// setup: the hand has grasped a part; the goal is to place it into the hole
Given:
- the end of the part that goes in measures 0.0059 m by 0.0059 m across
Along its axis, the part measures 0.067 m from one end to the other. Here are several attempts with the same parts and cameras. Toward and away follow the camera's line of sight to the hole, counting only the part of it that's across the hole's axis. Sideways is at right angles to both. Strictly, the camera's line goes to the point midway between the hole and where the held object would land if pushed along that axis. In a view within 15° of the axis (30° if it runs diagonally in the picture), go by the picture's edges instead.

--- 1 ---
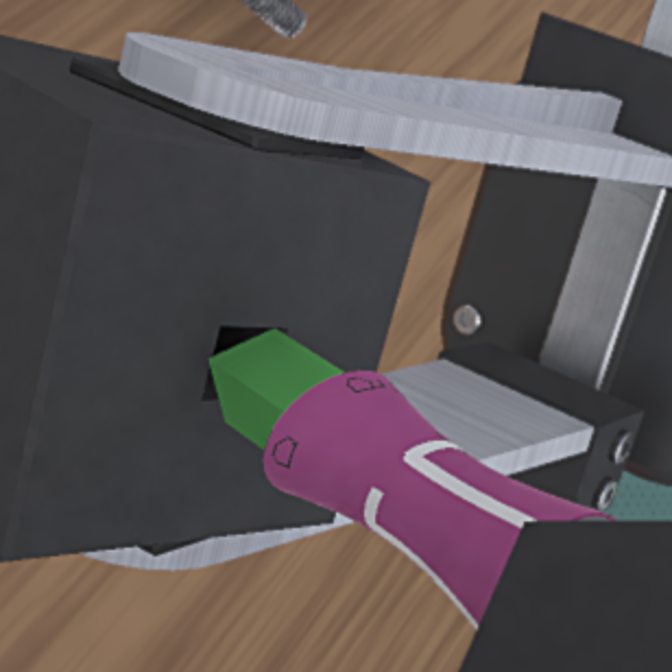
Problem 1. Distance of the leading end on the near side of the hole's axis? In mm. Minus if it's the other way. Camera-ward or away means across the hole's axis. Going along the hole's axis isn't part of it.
+1.5
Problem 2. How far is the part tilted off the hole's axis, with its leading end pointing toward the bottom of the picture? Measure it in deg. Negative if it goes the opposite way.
0
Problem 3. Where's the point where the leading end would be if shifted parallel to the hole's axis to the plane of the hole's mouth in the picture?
(229, 361)
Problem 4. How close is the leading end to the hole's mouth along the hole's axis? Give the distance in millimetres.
2.6 mm

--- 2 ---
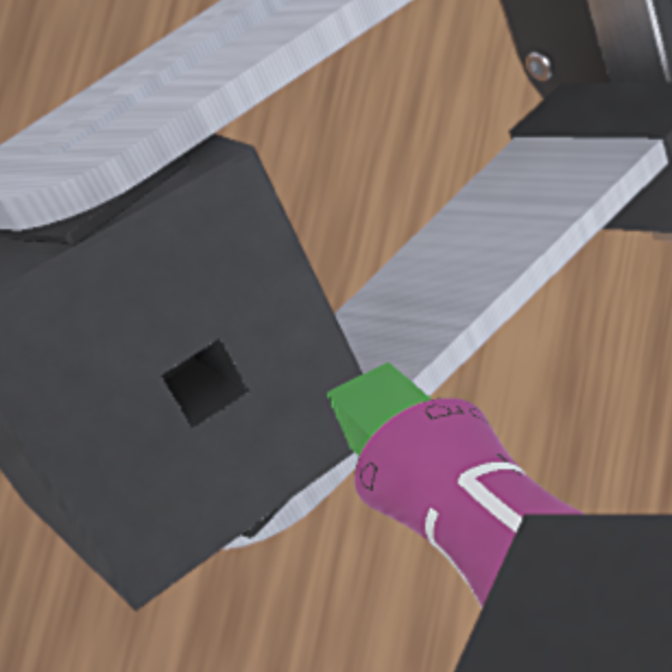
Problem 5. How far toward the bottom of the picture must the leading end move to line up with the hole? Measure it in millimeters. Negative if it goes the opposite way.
+5.8
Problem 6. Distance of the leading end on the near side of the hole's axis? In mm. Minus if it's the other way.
-3.4
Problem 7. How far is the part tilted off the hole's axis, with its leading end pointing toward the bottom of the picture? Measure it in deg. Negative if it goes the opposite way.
-8
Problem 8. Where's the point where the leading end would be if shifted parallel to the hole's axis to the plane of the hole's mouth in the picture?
(267, 349)
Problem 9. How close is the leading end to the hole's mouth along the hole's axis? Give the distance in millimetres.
18.3 mm

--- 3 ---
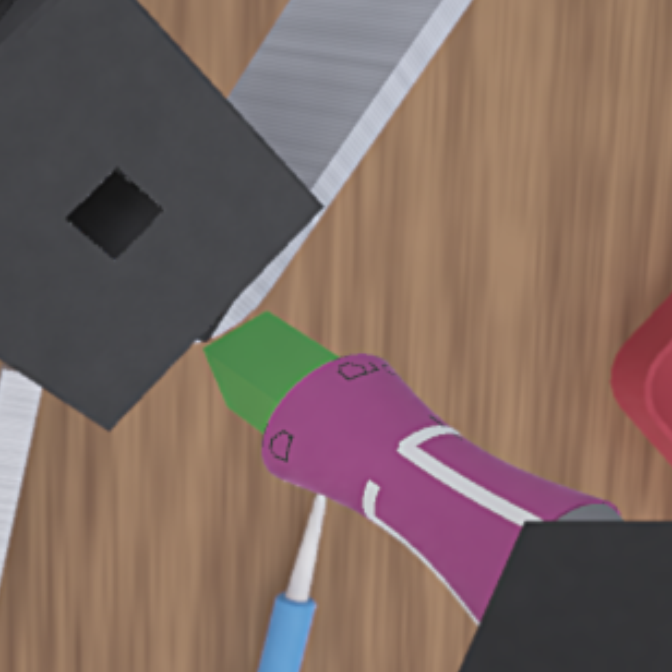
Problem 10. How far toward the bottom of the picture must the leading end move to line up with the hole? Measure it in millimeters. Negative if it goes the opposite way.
-2.0
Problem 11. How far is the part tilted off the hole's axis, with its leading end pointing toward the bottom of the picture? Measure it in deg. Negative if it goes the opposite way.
+4
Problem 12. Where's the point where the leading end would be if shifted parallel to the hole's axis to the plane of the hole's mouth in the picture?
(101, 231)
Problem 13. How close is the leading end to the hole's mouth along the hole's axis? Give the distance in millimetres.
25.4 mm

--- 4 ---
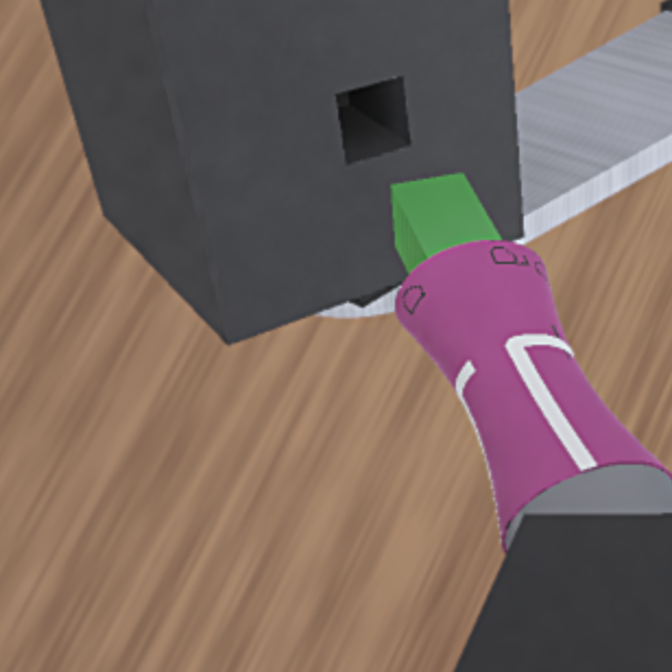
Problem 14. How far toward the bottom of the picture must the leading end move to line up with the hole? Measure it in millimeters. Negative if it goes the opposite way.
-3.5
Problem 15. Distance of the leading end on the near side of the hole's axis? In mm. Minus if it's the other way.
-1.7
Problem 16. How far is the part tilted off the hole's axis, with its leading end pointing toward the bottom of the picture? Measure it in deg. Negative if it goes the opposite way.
-16
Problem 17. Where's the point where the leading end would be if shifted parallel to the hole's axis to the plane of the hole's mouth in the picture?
(366, 164)
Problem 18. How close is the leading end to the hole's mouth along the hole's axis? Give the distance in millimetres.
10.3 mm

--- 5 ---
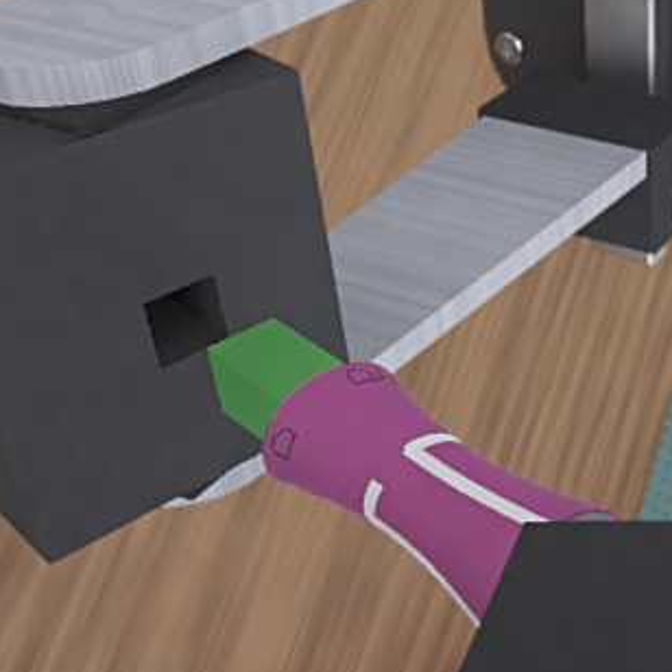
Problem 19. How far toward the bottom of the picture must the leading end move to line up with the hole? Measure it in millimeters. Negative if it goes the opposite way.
0.0
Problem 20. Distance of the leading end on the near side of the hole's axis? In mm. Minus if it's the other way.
0.0
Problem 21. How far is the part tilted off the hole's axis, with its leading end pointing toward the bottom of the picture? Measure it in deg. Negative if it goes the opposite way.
0
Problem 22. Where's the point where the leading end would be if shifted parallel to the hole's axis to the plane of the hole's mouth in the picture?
(187, 322)
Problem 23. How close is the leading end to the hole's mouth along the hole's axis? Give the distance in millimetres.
8.7 mm

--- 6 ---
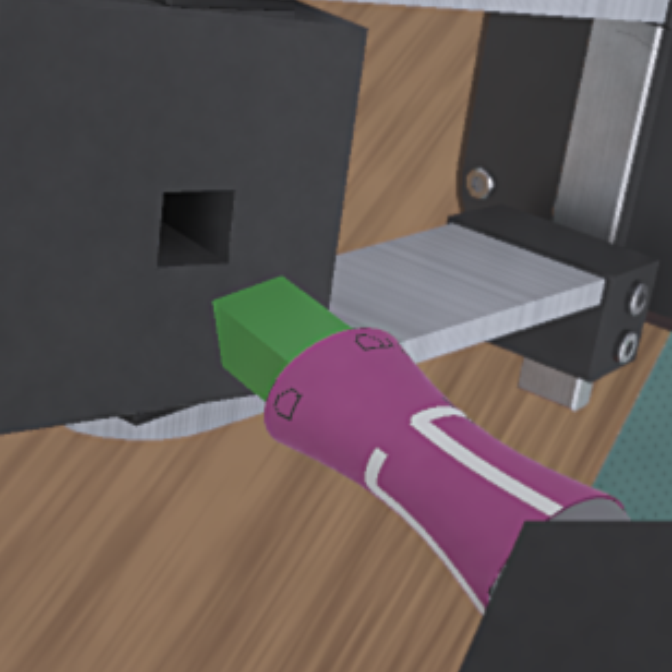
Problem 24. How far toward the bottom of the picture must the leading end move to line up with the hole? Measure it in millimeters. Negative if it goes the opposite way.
-3.8
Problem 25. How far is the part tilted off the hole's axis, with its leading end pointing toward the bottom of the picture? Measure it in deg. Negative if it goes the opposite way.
-3
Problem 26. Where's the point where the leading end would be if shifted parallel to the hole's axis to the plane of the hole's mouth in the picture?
(179, 272)
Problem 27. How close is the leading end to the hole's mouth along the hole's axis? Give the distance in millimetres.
10.5 mm
